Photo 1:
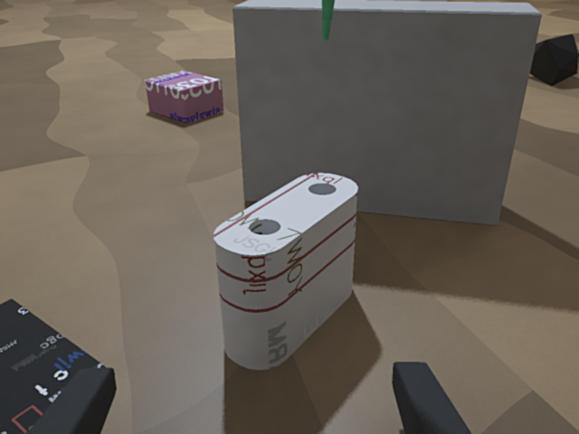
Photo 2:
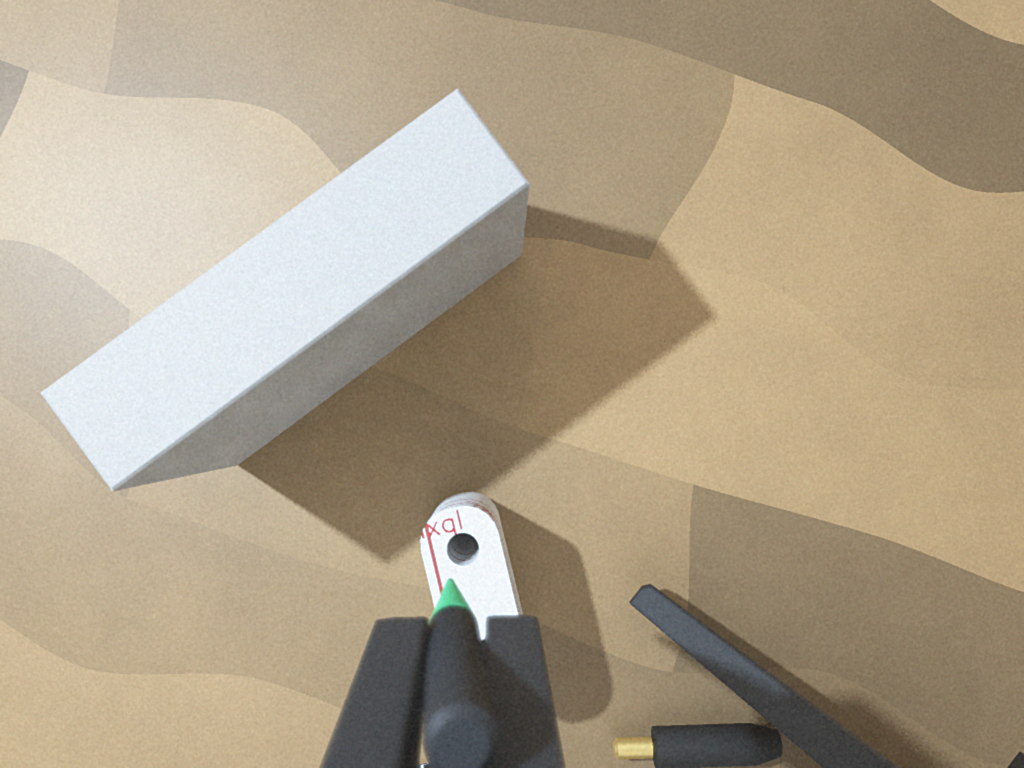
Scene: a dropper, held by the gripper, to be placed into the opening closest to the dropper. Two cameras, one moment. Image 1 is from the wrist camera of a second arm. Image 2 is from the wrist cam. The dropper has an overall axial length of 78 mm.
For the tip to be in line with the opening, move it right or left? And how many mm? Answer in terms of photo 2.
right, 0.4 mm
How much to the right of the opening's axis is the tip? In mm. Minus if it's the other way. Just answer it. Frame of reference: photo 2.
-0.4
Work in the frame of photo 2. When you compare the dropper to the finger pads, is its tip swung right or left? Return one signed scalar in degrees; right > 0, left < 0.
-4
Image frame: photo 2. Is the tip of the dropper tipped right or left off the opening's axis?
left
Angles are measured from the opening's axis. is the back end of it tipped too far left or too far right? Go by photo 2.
right
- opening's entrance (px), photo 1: [322, 188]
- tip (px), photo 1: [325, 39]
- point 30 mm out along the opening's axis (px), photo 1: [324, 81]
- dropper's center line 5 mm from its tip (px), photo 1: [327, 18]
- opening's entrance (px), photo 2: [462, 549]
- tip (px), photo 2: [450, 581]
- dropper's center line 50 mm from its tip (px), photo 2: [455, 660]
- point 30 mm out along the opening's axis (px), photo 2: [455, 573]
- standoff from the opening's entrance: 40.1 mm
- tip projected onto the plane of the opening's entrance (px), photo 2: [461, 547]
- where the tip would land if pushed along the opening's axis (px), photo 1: [322, 187]
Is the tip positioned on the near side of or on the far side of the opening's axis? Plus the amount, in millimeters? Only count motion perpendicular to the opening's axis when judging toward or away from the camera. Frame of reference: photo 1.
far side, 0.6 mm
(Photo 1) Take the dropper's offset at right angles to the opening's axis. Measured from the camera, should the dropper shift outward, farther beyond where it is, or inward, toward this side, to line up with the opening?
Inward
